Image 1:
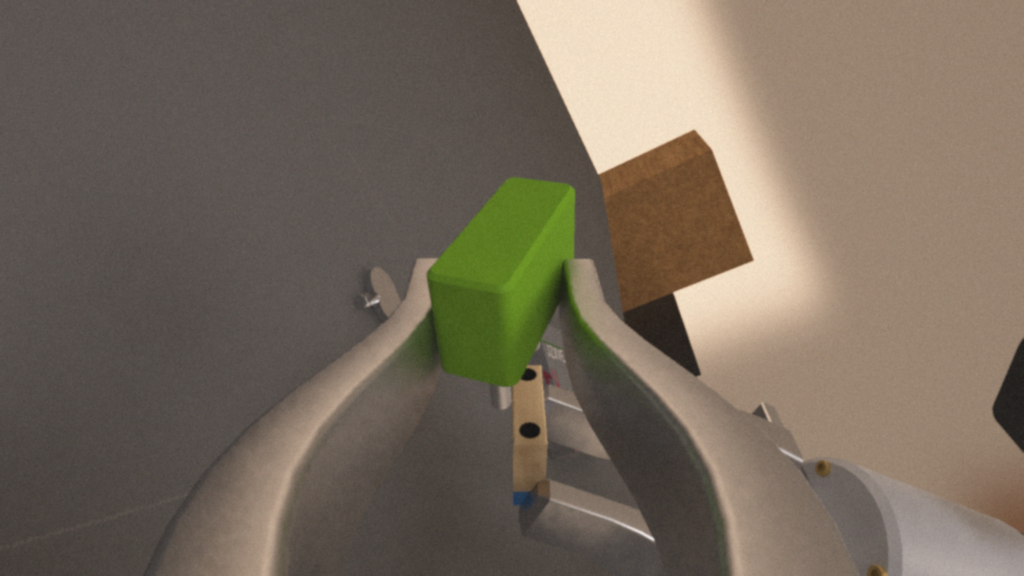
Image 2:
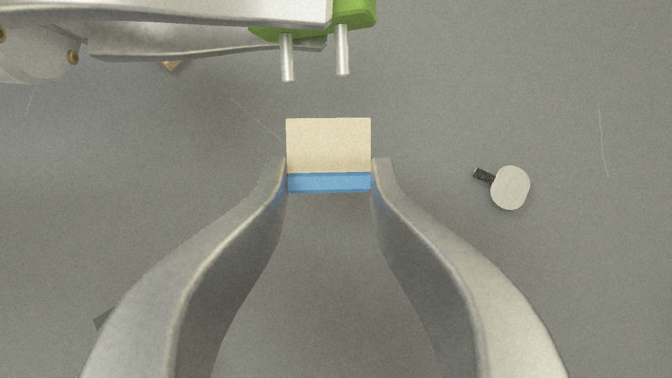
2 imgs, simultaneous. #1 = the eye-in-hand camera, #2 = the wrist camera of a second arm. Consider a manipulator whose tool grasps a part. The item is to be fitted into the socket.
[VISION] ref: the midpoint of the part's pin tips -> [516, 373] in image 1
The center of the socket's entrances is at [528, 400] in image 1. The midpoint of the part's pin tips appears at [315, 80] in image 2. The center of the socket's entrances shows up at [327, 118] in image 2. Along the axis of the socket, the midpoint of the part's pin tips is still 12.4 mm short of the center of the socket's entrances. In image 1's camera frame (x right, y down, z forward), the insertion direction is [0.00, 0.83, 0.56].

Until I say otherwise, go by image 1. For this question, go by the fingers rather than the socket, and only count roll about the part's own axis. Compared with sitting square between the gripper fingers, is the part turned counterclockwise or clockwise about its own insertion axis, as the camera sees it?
Clockwise
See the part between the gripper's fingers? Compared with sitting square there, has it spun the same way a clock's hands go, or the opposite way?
It has spun the same way as a clock's hands, by 21.8°.
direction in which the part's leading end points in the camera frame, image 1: [0.05, 0.81, 0.59]
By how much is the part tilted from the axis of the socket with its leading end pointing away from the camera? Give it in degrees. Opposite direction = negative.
2.1
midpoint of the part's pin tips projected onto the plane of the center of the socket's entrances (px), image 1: [516, 412]
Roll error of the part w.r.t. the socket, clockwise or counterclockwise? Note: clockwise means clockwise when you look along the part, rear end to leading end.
clockwise
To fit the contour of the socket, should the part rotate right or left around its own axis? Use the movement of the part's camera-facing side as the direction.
right
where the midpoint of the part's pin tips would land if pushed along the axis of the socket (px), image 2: [315, 118]
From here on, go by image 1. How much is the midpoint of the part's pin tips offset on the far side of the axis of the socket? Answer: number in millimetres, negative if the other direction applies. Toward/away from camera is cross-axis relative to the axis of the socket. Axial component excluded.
-3.9
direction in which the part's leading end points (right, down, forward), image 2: [0.05, 0.99, 0.09]
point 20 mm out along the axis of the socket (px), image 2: [326, 54]
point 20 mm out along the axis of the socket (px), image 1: [530, 337]
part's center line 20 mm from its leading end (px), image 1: [512, 304]
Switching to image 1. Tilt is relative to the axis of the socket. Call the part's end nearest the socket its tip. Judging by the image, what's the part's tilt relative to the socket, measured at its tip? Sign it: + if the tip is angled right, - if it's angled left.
2.9°
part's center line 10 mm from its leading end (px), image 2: [313, 48]
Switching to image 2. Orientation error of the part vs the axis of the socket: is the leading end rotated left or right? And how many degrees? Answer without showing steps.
2.1° right
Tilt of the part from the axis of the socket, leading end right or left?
right
